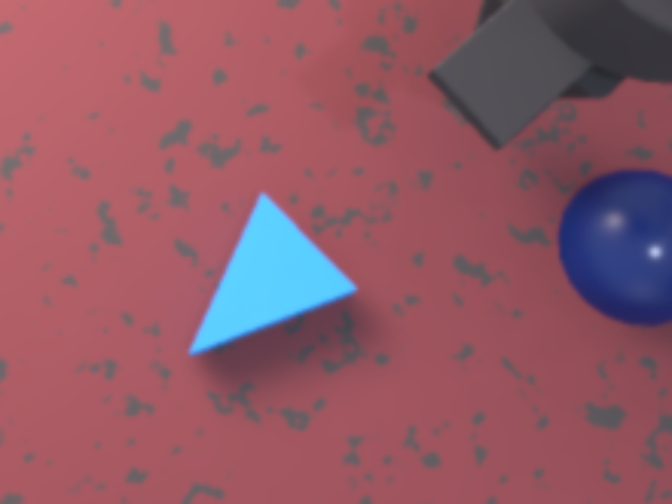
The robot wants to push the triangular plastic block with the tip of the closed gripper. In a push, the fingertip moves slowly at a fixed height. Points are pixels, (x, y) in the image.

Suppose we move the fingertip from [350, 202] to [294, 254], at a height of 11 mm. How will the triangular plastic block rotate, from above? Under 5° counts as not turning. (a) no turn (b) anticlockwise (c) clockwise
a
